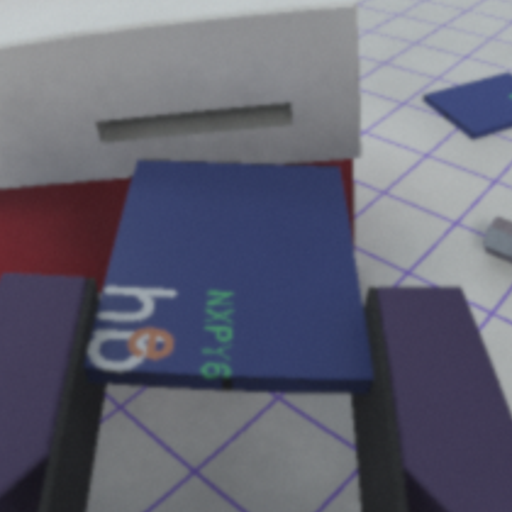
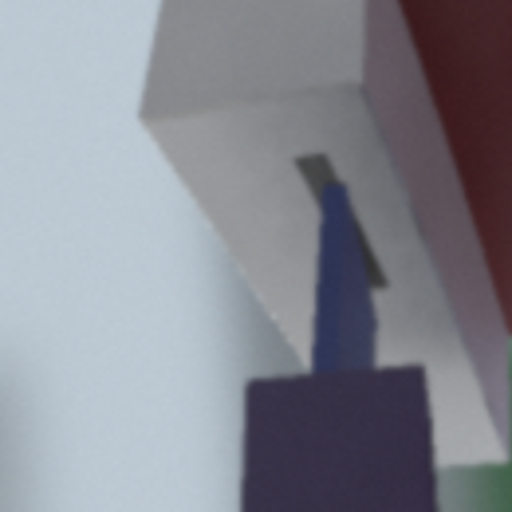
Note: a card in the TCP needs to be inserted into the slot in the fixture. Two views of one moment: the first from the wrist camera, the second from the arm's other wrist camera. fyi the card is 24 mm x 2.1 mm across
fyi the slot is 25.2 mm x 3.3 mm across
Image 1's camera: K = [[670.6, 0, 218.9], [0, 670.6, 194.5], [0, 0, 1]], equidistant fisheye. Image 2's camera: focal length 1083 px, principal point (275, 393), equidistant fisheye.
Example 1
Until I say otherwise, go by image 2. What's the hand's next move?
Twist the card 8° counterclockwise, as seen from its back end. Shift the card 1 mm left and 6 mm farther from the camera. Then push it straight in.
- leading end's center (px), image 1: (238, 169)
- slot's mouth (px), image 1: (193, 122)
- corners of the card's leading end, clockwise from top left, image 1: (137, 158), (339, 165), (337, 180), (138, 172)
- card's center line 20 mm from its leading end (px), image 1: (232, 285)
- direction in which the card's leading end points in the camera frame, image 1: [0.05, -0.59, 0.81]
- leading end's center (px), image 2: (352, 256)
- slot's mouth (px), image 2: (345, 228)
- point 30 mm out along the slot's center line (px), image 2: (331, 500)
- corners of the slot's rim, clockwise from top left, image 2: (292, 157), (325, 152), (390, 287), (362, 290)
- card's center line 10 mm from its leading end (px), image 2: (348, 348)
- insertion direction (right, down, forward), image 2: [0.07, -0.90, 0.43]
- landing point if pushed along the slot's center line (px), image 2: (355, 193)
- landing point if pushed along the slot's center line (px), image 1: (239, 136)
